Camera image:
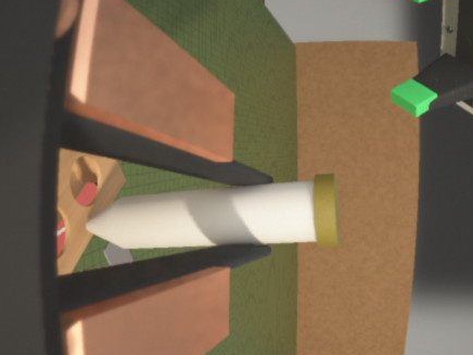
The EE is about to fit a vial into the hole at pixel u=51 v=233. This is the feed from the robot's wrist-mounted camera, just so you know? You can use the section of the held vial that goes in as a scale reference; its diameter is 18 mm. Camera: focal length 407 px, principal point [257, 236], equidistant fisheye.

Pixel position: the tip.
[89, 225]
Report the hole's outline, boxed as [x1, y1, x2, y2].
[31, 204, 69, 262]
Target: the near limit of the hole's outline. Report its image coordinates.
[31, 232]
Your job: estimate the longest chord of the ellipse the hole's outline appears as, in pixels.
58 px
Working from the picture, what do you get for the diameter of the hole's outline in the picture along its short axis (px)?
38 px
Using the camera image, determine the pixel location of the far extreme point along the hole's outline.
[69, 233]
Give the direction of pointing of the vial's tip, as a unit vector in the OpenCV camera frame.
[-0.96, 0.04, 0.26]
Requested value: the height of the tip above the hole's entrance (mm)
2 mm
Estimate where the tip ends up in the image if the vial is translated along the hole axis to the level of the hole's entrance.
[85, 225]
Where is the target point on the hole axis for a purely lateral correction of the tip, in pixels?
[55, 233]
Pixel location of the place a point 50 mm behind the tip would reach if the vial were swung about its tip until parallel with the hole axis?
[215, 229]
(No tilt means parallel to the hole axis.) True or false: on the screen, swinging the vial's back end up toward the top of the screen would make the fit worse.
True
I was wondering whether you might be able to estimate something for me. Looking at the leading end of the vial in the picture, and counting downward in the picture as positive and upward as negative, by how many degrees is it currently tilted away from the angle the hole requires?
+5°
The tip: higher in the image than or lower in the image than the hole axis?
Higher
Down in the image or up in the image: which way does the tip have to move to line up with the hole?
Down
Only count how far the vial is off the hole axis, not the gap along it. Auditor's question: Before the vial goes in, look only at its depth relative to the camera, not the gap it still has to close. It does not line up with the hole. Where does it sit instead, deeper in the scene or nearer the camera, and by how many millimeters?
Deeper in the scene, 18 mm
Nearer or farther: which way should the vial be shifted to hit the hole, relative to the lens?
Nearer
